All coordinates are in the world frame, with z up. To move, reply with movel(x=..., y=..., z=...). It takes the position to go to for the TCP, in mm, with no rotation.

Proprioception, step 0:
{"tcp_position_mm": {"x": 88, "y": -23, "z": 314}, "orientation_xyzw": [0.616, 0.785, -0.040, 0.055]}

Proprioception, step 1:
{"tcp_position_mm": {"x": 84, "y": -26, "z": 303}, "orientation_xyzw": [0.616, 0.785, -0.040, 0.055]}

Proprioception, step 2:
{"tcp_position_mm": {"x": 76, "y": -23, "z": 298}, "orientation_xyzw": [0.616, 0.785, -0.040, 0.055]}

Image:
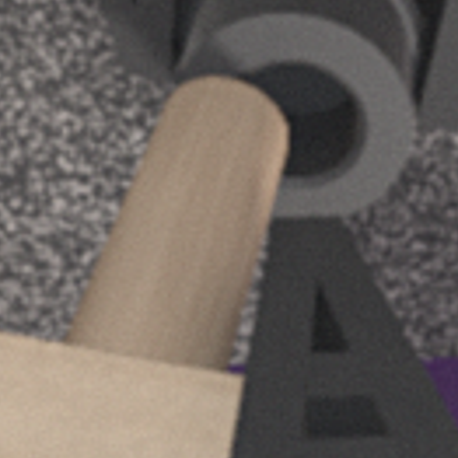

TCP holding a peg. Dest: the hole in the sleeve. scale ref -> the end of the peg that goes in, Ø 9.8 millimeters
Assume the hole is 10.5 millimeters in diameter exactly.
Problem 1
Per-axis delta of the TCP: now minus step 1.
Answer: {"x": -8, "y": 3, "z": -5}

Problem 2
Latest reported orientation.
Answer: [0.616, 0.785, -0.040, 0.055]

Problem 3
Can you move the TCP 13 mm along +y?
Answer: movel(x=76, y=-10, z=298)
